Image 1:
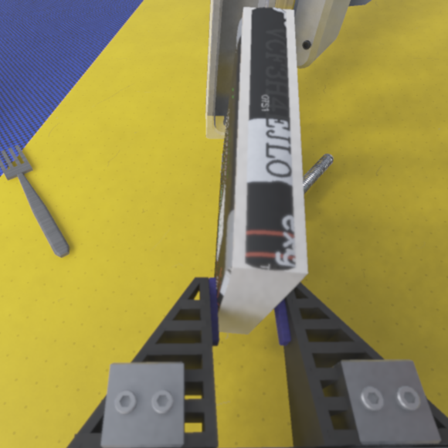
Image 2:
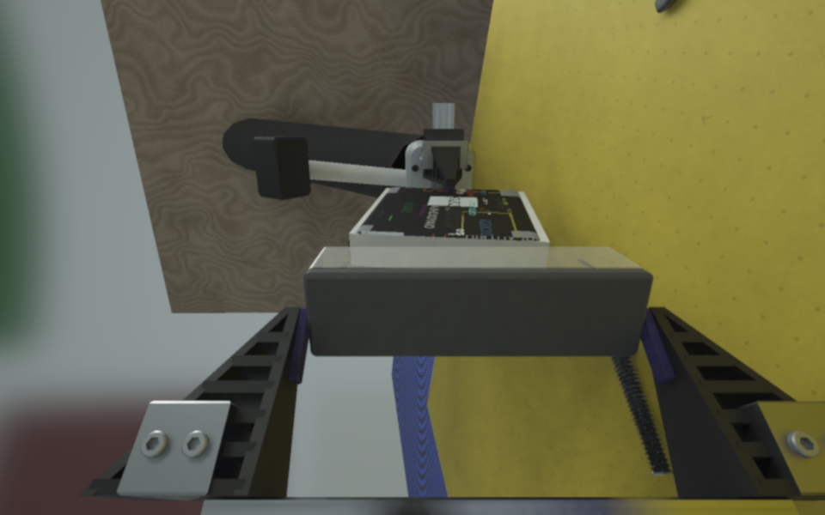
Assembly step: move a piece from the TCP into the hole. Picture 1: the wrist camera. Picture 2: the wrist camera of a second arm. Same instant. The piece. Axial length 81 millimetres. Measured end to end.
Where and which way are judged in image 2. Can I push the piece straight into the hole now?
No. Swing the piece's rear end 9° left and 2° farther from the camera, pivoting on its leading end. Shift the piece 0.0043 m right and 0.0009 m closer to the camera. Then slide it straight in.

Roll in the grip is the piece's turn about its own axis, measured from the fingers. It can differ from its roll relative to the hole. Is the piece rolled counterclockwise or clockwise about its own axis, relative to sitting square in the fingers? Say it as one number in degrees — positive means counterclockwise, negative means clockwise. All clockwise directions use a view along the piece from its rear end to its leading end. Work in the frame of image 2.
0
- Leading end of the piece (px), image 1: [248, 109]
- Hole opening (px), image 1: [236, 65]
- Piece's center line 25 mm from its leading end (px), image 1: [247, 160]
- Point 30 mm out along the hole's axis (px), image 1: [241, 107]
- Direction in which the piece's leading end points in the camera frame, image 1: [0.09, -0.91, 0.42]
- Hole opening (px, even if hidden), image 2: [465, 283]
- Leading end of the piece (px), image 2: [444, 254]
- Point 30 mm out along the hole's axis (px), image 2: [455, 253]
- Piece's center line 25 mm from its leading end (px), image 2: [447, 233]
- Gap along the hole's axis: 0.0360 m
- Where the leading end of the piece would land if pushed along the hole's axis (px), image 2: [453, 289]
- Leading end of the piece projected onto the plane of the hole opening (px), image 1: [242, 57]

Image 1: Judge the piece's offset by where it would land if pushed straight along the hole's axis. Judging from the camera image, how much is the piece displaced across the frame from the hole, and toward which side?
2.9 mm toward the right

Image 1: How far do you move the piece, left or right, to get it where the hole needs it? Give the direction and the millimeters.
2.9 mm left
